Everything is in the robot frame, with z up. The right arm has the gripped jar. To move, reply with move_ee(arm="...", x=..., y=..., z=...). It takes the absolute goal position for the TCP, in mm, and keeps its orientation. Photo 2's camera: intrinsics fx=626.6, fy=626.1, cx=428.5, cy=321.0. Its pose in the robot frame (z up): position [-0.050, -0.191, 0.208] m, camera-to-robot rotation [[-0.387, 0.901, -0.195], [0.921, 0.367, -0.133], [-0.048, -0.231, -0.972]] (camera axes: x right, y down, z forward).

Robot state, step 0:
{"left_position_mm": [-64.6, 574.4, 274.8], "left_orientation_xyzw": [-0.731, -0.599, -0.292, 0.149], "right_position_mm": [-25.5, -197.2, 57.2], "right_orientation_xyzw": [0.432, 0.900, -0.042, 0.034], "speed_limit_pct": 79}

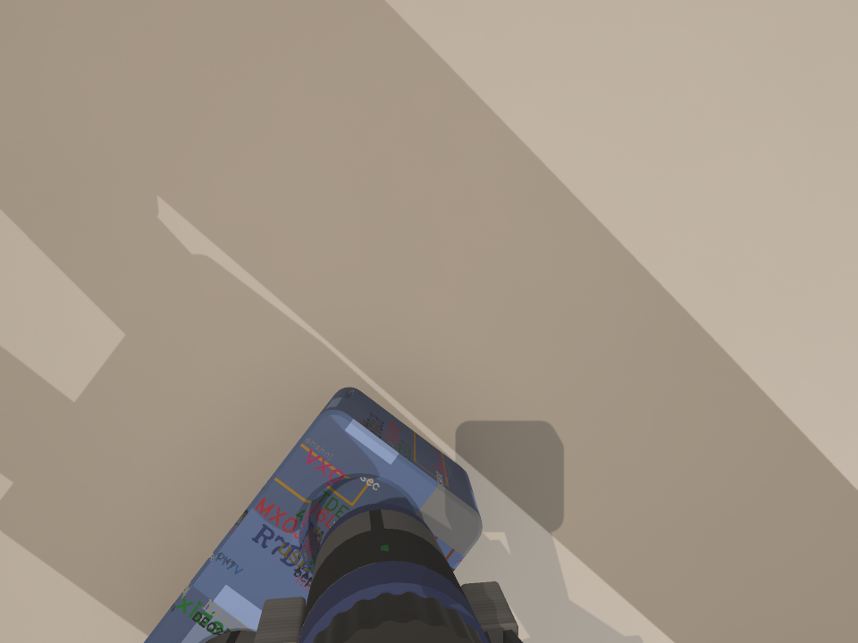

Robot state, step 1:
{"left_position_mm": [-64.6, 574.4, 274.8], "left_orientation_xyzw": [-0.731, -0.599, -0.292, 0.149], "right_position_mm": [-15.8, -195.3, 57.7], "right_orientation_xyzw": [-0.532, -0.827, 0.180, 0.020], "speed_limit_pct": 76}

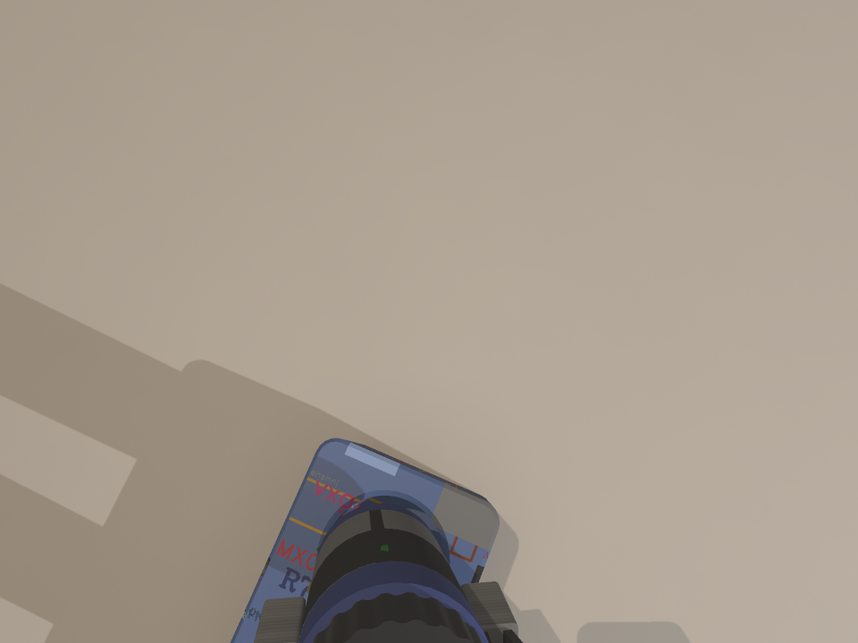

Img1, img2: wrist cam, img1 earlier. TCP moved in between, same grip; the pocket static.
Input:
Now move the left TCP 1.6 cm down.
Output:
move_ee(arm="left", x=-64.6, y=574.4, z=258.8)
